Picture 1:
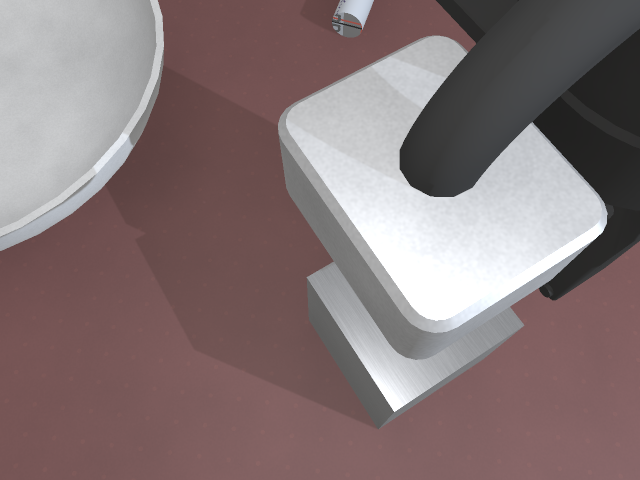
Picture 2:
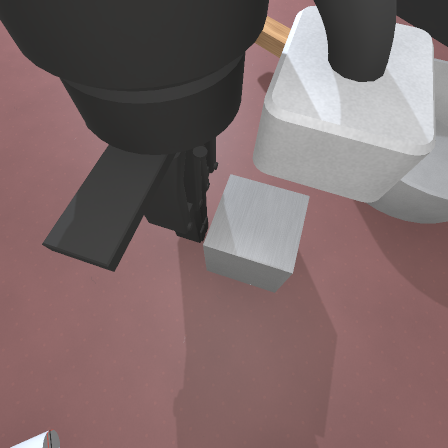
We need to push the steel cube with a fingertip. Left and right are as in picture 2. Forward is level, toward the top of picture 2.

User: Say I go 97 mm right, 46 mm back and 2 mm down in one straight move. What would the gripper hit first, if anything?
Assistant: The steel cube
